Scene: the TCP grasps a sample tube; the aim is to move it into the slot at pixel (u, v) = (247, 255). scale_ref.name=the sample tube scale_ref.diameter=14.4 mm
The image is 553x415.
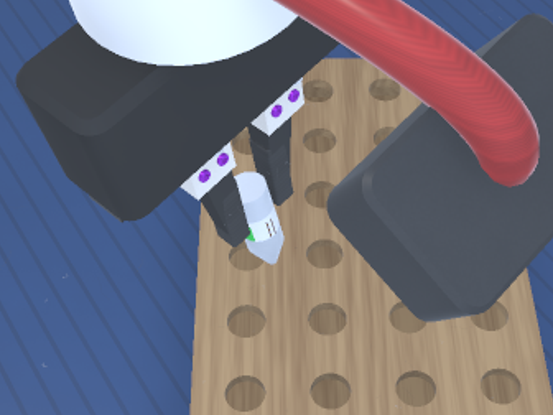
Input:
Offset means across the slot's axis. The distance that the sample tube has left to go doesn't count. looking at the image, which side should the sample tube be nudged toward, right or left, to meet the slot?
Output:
left

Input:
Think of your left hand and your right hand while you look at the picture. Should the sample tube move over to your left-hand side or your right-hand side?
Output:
It should move over to the left-hand side.

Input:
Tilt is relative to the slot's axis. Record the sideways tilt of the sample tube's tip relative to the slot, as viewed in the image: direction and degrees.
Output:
Right, 9.4°

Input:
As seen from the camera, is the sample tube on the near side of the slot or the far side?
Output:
near

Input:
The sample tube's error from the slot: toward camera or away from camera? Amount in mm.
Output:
Toward camera, 12.2 mm.

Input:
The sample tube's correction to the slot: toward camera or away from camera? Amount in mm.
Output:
Away from camera, 12.2 mm.
